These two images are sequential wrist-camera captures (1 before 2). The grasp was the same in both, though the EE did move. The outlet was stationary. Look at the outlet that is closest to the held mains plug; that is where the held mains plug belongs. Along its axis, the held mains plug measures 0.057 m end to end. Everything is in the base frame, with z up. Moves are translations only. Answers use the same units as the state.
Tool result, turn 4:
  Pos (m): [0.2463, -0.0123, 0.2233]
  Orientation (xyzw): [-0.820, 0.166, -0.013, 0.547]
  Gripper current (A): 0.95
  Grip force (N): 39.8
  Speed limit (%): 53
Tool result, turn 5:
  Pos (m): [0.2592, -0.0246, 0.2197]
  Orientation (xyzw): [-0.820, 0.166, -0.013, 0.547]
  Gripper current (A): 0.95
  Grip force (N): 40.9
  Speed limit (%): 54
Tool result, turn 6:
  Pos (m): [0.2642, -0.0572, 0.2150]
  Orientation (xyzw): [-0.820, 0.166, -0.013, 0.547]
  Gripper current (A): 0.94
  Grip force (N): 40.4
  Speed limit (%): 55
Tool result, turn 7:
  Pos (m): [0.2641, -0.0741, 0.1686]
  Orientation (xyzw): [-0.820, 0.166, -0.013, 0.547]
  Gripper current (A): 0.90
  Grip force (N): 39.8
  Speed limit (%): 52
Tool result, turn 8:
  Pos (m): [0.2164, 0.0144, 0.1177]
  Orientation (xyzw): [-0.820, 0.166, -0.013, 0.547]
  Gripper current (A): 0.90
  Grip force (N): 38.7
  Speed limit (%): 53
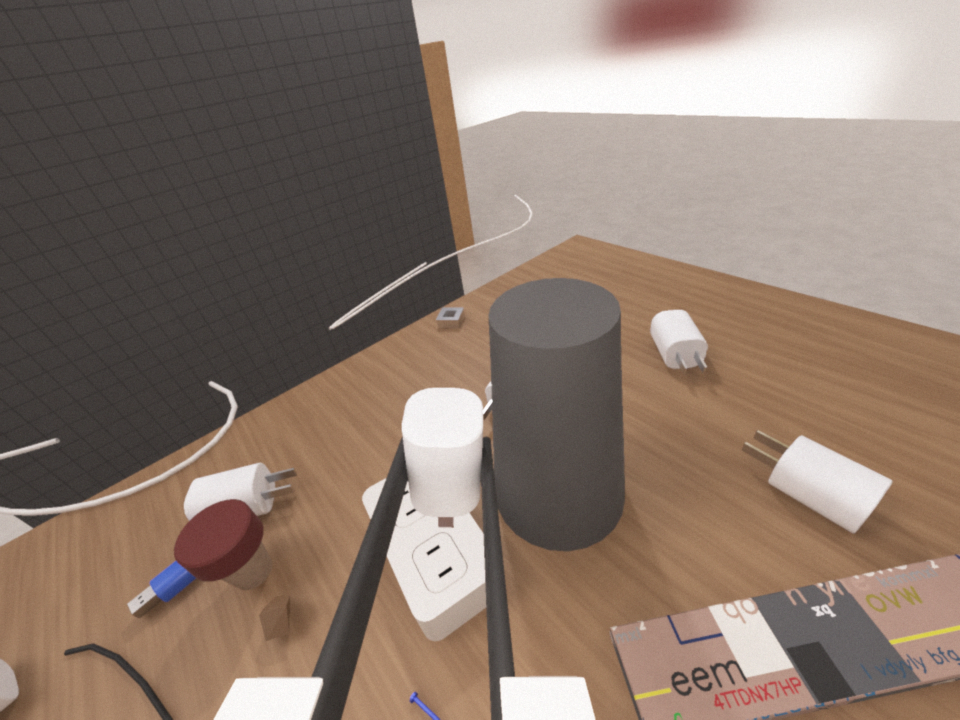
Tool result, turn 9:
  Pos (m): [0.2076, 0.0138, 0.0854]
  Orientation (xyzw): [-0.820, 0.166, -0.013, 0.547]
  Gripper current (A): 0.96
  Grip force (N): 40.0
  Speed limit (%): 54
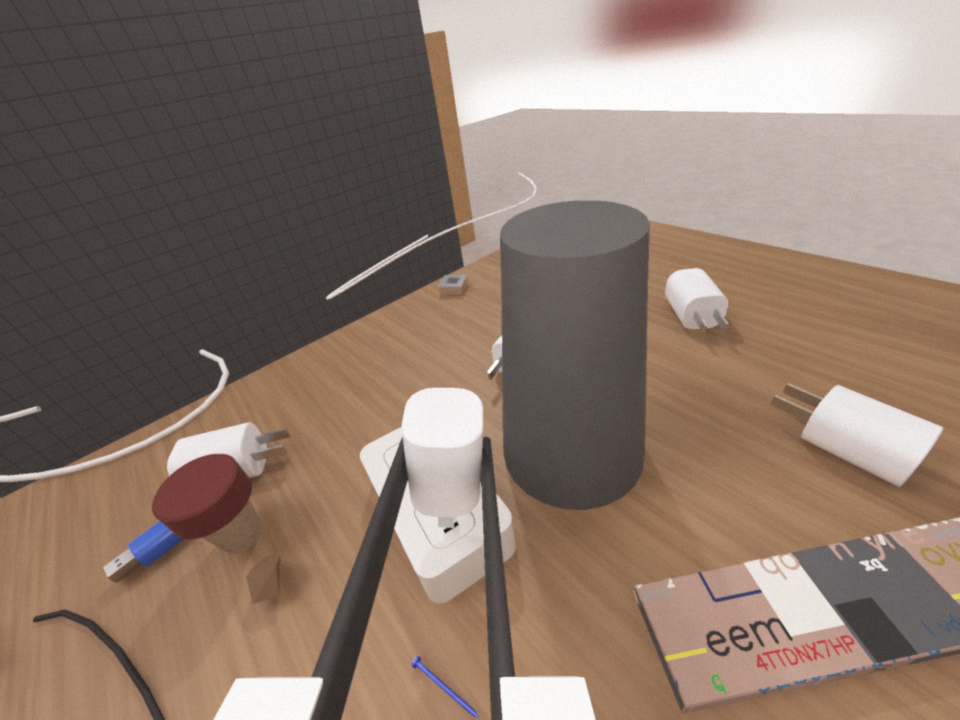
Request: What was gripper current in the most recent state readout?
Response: 0.96 A

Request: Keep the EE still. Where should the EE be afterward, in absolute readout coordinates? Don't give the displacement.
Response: [0.2076, 0.0138, 0.0854]

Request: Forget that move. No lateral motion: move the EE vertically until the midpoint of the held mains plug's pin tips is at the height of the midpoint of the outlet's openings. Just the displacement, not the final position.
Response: [0.0000, 0.0000, -0.0037]
